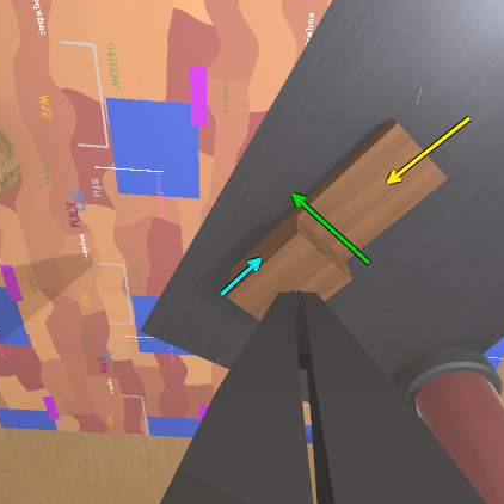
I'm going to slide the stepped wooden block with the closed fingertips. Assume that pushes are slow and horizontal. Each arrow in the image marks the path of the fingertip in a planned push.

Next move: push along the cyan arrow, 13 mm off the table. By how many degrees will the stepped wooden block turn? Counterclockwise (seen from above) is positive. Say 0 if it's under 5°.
-8
